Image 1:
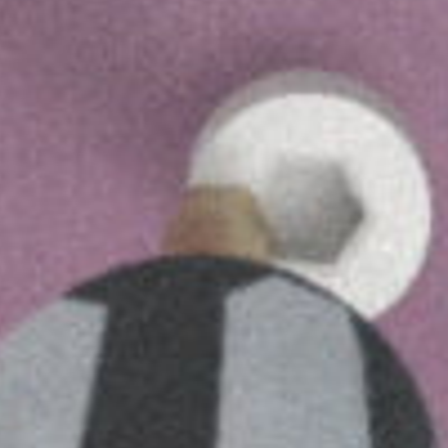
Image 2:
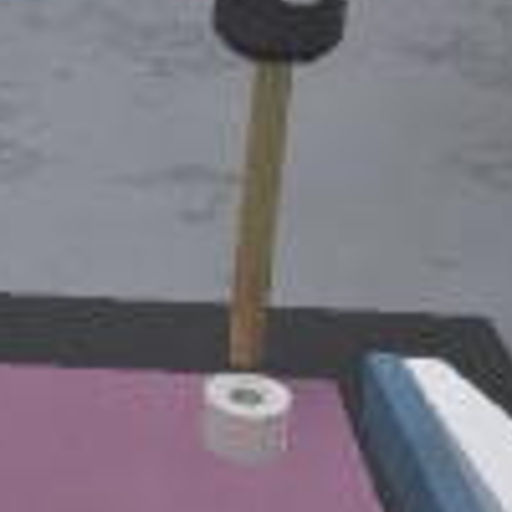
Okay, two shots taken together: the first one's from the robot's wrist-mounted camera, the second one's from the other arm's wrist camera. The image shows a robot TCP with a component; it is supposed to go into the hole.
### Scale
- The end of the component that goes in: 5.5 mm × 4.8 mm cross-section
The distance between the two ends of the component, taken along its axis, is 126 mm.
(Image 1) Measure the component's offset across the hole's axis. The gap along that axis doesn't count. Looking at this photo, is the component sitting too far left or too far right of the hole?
It's sitting too far left.
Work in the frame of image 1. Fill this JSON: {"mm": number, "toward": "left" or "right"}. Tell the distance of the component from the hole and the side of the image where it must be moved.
{"mm": 4, "toward": "right"}
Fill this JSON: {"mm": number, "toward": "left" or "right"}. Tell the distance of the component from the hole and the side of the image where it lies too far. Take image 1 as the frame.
{"mm": 4, "toward": "left"}
